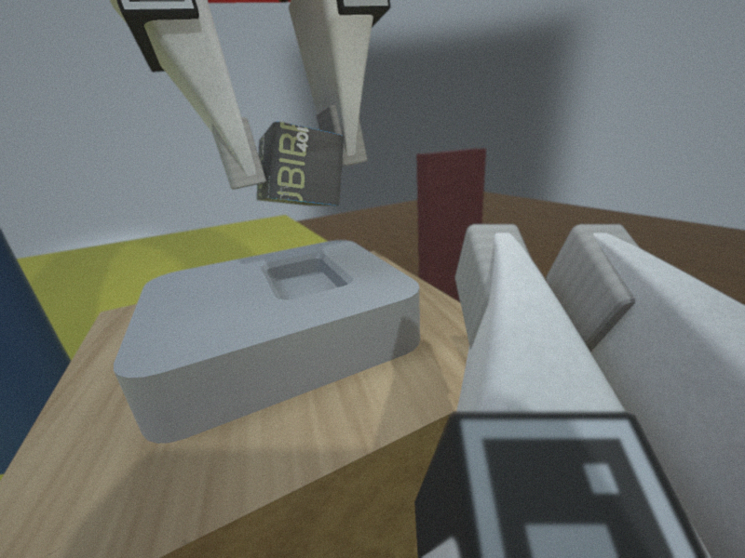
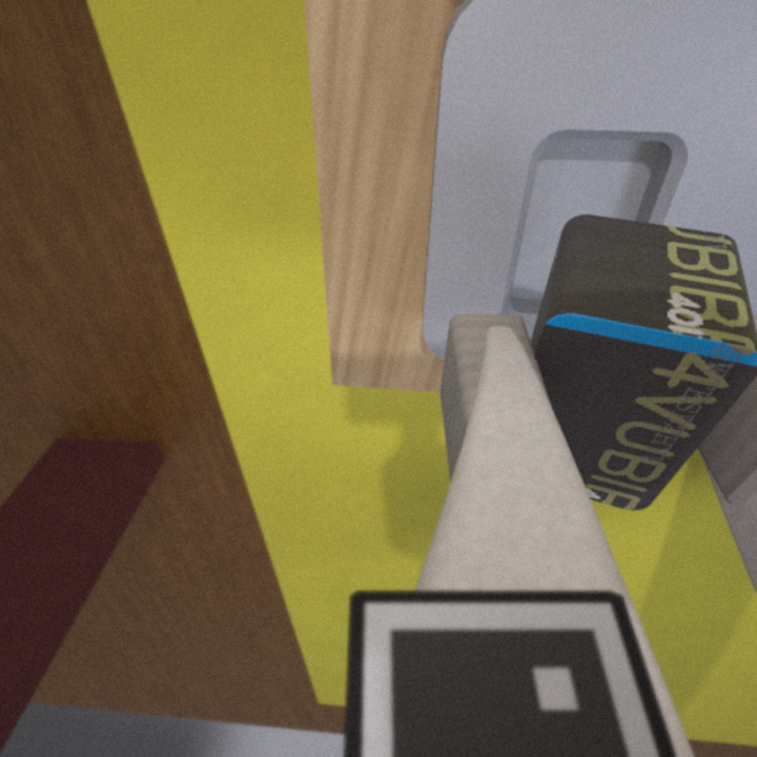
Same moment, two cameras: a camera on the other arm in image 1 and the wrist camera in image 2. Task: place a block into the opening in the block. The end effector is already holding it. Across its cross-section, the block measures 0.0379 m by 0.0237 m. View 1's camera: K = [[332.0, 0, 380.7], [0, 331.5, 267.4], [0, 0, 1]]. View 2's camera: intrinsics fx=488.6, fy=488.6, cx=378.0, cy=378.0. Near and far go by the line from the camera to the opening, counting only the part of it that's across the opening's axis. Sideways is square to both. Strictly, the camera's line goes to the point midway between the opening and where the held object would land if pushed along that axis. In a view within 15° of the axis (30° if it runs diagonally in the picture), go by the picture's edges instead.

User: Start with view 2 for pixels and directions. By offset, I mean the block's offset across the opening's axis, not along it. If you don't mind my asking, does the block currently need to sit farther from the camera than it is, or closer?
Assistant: closer
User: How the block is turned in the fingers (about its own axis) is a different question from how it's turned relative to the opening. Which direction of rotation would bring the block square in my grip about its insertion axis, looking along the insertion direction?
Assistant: Clockwise
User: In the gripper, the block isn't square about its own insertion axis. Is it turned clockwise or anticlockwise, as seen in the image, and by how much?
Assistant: anticlockwise, 2°
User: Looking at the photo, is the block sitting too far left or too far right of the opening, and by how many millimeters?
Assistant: Too far left, 2 mm
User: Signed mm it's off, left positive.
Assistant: 2 mm
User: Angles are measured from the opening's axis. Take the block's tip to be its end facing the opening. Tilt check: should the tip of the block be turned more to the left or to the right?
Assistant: left
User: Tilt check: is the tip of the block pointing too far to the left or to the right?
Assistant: right
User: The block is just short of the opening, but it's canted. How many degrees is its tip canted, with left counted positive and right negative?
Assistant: -17°
